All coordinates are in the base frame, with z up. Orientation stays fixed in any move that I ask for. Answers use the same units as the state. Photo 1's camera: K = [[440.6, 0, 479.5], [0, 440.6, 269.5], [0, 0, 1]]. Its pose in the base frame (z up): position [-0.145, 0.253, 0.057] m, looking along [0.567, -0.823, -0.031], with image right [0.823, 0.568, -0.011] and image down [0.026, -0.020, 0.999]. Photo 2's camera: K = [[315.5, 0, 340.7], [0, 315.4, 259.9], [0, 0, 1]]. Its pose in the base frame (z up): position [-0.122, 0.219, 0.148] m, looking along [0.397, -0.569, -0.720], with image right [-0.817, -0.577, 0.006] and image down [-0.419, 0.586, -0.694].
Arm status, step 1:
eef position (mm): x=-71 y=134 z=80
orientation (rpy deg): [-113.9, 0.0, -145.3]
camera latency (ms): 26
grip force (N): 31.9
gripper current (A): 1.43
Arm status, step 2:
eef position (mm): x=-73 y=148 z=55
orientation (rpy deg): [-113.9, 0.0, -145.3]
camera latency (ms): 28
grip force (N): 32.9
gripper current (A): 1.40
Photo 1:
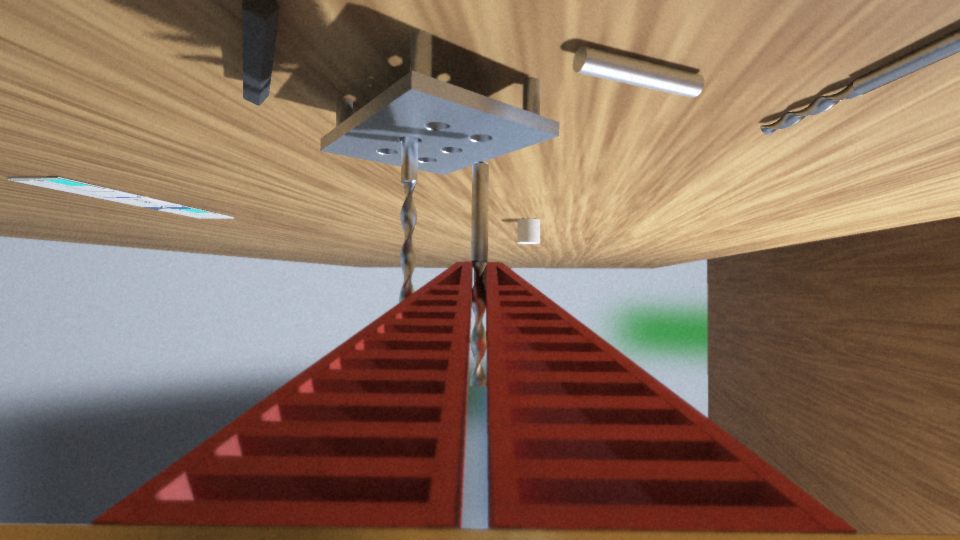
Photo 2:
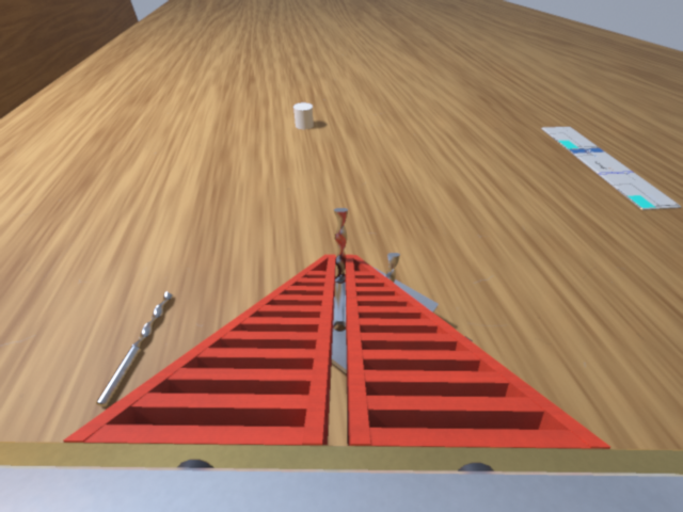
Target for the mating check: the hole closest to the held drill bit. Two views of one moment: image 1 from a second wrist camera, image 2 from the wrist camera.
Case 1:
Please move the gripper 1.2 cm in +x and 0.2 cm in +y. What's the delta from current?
x=12 y=2 z=0
